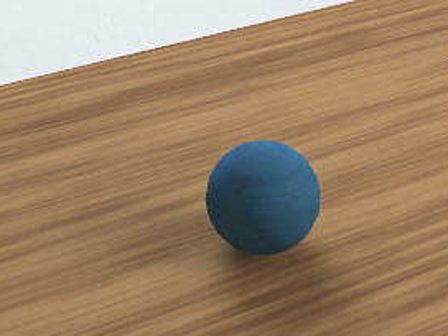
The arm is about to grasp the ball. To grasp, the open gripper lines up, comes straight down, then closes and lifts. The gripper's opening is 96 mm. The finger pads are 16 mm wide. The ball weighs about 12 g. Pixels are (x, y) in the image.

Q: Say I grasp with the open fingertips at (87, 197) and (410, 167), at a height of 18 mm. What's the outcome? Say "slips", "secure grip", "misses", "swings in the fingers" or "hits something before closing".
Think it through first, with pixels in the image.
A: Way in: clear.
The fingers overlap it by 15 mm from their tips.
Width at the pads: 32 mm
Once gripped, the pads press on it about 10° from head-on.
Weight: about 12 g
Center of mass: (263, 197), 7 mm horizontally from the middle of where it's gripped
The pads can hold that.
Answer: secure grip
